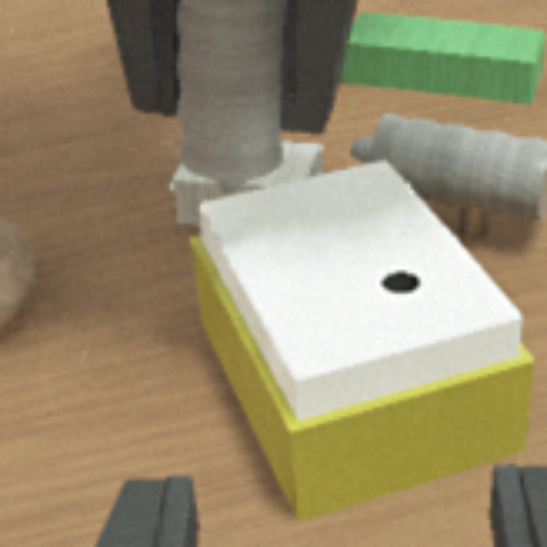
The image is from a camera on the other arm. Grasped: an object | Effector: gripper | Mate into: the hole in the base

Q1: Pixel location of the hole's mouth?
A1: (401, 282)
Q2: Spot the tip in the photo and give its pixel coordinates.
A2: (230, 189)
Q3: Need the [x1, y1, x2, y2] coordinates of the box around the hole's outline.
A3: [380, 270, 422, 295]
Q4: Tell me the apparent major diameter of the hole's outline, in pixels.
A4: 42 px
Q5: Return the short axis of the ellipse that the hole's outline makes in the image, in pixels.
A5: 25 px
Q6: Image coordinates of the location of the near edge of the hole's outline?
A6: (403, 295)
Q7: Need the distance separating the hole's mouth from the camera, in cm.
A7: 15.7 cm
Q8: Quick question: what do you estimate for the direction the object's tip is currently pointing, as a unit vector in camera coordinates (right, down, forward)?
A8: [-0.05, 0.74, 0.67]
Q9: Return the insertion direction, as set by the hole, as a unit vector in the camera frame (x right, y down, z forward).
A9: [0.05, 0.75, 0.66]
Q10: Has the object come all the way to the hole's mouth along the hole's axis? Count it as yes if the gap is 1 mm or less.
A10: no
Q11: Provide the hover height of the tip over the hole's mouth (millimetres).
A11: 8.0 mm
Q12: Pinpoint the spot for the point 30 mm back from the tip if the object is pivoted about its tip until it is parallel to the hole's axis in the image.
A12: (210, 2)
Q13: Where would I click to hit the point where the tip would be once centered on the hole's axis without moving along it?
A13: (400, 235)
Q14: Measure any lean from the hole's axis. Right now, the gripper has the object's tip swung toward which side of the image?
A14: Left
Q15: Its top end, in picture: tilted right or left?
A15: right
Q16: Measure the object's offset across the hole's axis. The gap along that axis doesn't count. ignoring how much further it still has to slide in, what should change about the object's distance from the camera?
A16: make it closer
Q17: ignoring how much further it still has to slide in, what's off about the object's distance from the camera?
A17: it's too far
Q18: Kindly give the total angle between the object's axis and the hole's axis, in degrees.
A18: 6 degrees
